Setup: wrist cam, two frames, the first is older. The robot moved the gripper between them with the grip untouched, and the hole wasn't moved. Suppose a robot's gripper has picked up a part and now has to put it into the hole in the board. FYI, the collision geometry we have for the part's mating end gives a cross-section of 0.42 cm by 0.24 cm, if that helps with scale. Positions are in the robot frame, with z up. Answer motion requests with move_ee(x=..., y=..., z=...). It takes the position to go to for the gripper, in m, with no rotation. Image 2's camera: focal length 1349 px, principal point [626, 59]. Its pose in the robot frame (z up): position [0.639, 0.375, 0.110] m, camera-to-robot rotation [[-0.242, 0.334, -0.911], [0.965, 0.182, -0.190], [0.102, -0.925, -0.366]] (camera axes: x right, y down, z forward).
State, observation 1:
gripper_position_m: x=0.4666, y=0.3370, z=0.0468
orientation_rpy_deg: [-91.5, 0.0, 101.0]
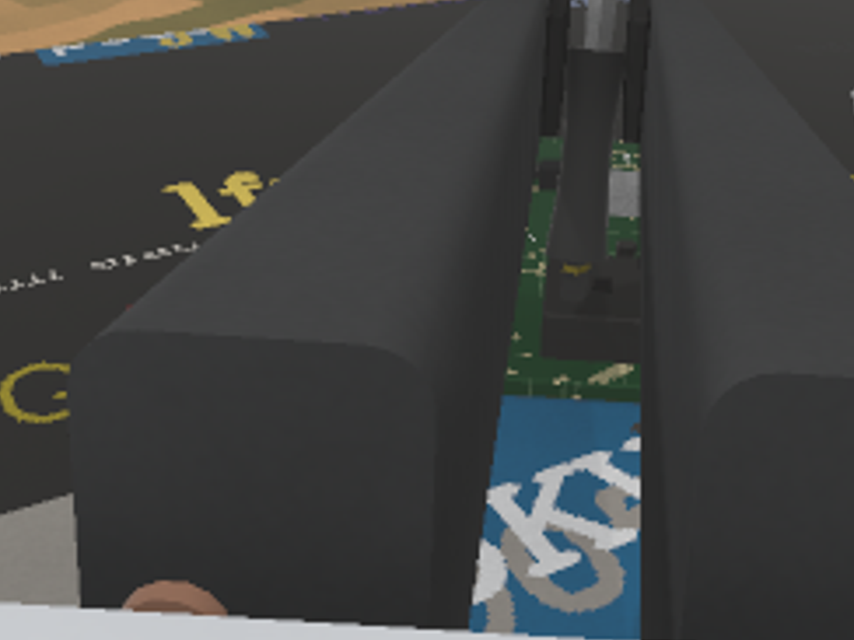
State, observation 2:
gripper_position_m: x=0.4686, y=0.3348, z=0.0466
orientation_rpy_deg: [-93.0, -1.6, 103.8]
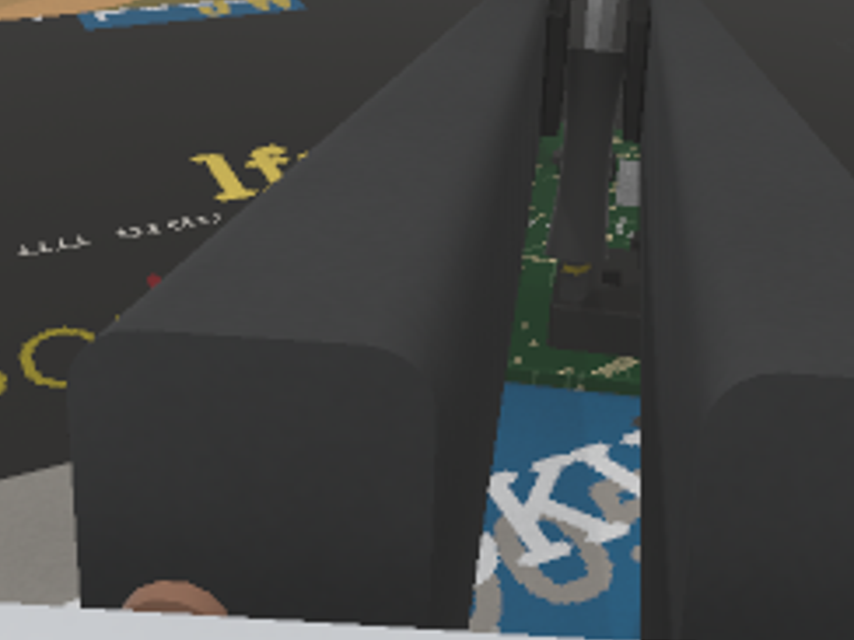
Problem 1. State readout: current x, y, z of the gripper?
x=0.4686, y=0.3348, z=0.0466
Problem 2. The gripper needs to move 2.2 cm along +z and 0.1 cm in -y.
move_ee(x=0.4686, y=0.3338, z=0.0686)
